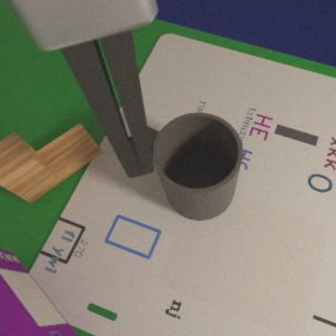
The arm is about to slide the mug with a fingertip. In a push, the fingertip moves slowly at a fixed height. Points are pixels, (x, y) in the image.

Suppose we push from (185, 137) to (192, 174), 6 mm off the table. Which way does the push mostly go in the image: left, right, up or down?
down

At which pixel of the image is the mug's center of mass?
(193, 170)

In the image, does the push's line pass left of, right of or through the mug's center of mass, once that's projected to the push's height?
Through it

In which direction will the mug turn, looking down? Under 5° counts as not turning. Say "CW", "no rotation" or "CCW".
no rotation
